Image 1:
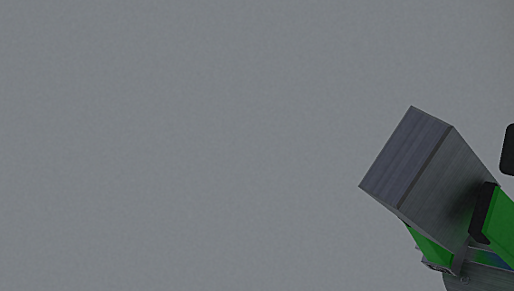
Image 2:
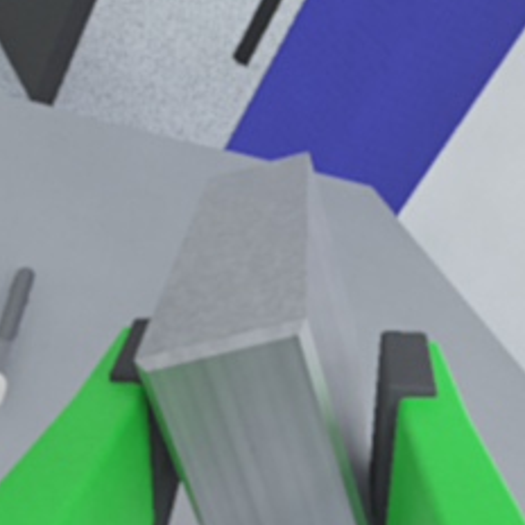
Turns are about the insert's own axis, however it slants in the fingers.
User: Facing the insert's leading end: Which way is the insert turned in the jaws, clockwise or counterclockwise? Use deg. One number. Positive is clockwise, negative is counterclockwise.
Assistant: 17
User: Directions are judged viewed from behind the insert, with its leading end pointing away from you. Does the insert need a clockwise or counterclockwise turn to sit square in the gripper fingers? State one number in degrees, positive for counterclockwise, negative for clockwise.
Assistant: -17
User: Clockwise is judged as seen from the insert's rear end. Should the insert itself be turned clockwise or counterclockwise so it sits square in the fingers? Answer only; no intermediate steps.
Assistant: clockwise
